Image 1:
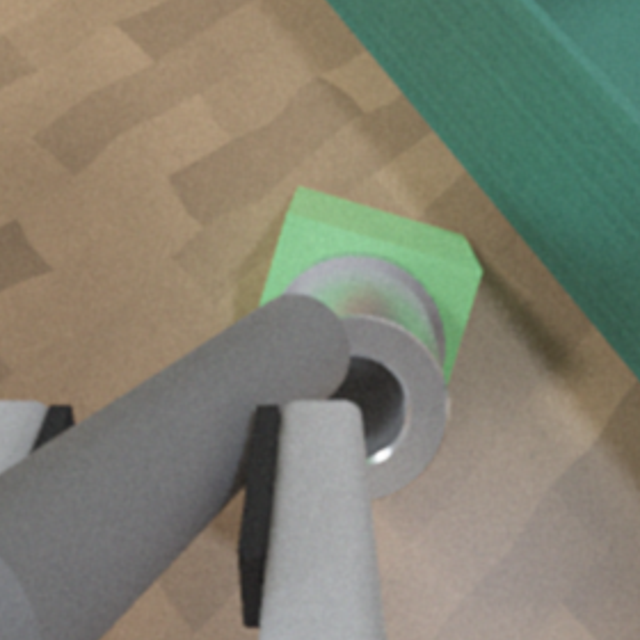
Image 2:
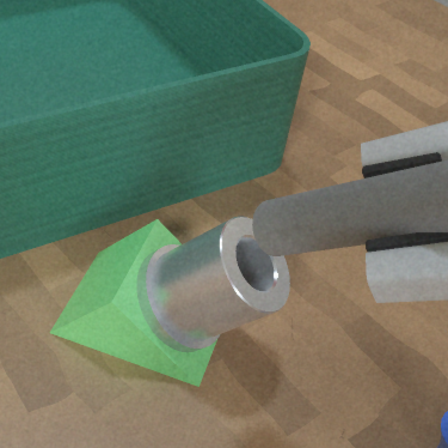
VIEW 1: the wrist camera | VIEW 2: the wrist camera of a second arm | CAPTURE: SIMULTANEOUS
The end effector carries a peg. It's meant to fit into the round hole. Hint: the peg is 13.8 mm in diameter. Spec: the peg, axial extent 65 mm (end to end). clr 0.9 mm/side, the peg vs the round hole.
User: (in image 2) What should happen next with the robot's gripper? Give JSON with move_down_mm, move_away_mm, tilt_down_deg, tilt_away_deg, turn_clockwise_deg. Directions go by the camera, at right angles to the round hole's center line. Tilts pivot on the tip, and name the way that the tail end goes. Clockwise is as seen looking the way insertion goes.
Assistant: {"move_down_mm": 6.7, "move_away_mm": 15.9, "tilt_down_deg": -11, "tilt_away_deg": 13, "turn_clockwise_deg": 0}
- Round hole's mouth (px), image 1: (354,409)
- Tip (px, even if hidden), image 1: (303,344)
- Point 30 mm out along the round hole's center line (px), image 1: (352,513)
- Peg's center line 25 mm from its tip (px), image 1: (215,416)
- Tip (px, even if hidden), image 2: (268,228)
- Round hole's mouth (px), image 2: (257,263)
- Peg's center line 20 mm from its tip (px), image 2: (330,217)
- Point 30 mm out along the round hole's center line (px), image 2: (346,222)
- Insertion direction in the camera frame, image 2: [-0.66, 0.40, 0.64]
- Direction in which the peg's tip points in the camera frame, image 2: [-0.57, 0.17, 0.80]
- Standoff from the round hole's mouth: 18.9 mm
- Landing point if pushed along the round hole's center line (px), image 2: (213,255)
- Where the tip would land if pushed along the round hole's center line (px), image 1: (310,301)
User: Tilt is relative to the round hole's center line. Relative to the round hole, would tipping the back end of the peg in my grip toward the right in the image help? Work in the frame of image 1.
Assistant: Yes
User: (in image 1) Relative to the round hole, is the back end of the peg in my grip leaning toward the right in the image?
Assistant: No
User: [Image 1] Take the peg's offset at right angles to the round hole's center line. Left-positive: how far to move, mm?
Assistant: -7.8 mm
